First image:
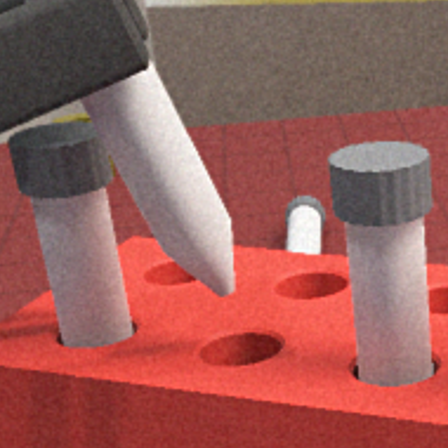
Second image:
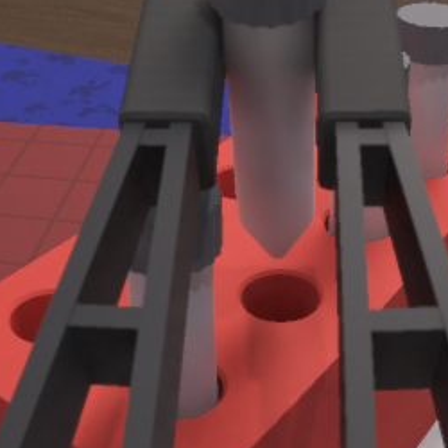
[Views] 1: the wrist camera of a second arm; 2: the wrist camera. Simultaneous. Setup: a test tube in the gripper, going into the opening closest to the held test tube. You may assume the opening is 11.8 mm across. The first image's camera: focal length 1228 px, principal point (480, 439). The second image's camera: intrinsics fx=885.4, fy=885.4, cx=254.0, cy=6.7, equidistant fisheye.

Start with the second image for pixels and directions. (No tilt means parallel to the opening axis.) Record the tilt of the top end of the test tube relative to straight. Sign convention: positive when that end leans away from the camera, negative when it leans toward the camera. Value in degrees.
-18°
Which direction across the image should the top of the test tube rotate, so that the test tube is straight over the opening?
Right
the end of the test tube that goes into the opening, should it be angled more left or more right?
left
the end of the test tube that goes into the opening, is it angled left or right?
right
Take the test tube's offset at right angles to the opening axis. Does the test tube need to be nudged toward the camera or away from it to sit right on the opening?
Away from it
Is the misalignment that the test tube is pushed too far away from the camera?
No
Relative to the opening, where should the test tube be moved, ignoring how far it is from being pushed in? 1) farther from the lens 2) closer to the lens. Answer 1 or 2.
1
